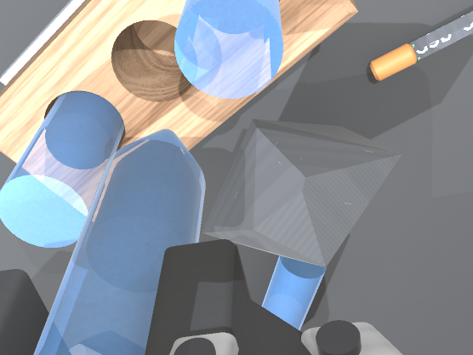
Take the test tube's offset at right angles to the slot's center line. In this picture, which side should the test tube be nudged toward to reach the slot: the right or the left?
It should be nudged toward the left.
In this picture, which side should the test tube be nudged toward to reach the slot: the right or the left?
It should be nudged toward the left.
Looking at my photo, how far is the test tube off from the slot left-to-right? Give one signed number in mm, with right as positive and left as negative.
+7.9 mm
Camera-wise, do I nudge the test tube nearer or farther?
nearer
